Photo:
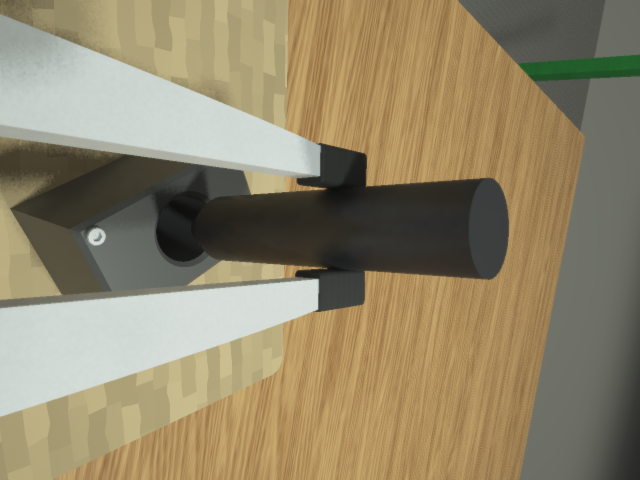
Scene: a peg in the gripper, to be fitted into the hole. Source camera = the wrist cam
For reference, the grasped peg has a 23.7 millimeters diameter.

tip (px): (201, 228)
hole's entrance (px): (189, 229)
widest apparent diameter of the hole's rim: 67 px
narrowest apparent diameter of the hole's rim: 57 px
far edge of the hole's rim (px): (215, 235)
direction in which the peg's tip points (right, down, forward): [-0.75, -0.02, 0.66]
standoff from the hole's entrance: 8.2 mm
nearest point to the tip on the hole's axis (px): (201, 232)
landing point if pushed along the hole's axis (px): (189, 225)
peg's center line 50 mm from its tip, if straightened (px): (294, 251)
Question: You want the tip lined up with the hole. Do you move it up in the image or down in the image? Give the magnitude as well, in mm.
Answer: down, 1.5 mm
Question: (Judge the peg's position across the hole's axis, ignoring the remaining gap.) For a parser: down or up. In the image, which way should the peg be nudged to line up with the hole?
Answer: down
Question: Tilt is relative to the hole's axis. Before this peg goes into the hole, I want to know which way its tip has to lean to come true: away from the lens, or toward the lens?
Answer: Toward the lens
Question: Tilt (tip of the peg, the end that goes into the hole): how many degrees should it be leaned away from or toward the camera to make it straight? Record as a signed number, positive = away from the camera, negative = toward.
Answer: -3°
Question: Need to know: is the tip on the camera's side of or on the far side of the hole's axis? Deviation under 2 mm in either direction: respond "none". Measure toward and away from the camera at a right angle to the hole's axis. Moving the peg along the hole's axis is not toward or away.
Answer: none
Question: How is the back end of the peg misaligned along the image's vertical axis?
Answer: Tilted up
